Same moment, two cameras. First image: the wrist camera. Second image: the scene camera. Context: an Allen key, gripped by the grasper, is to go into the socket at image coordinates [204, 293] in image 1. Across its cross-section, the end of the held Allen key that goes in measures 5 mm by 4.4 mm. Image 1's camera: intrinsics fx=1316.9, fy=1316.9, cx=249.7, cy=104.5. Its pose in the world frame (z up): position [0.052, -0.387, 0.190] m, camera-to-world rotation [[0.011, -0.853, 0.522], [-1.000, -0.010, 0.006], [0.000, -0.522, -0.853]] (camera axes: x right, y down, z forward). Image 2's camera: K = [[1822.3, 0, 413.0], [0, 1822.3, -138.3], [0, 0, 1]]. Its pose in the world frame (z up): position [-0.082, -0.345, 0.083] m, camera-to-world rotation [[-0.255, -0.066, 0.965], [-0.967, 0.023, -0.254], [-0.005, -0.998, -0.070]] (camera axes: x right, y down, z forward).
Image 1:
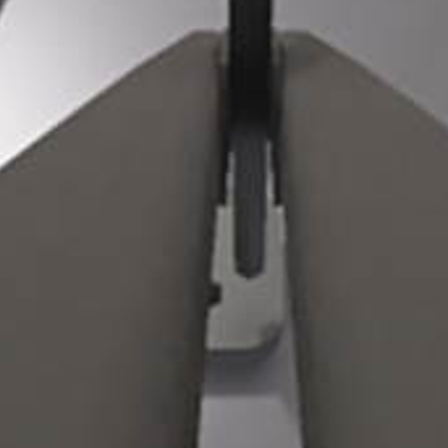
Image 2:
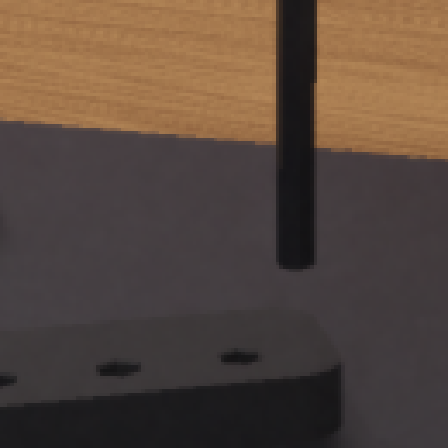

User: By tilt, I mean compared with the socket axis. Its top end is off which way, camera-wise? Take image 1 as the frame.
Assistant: Toward the camera.
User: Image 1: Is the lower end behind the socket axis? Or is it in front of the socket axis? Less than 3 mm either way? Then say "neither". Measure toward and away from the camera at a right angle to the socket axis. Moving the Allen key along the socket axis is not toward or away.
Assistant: neither
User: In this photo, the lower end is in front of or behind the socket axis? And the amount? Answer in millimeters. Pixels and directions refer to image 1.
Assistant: in front, 0.6 mm
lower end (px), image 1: [249, 264]
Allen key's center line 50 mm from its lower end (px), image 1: [250, 96]
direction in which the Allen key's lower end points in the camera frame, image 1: [0.00, 0.47, 0.88]
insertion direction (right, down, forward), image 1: [0.00, 0.52, 0.85]
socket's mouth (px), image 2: [241, 356]
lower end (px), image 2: [295, 264]
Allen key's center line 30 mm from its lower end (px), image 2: [296, 21]
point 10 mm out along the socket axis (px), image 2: [240, 274]
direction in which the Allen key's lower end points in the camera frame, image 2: [-0.01, 0.99, 0.13]
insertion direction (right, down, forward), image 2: [0.01, 1.00, 0.07]
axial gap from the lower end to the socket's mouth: 10.7 mm
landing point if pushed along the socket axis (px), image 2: [296, 351]
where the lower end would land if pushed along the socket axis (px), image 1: [249, 294]
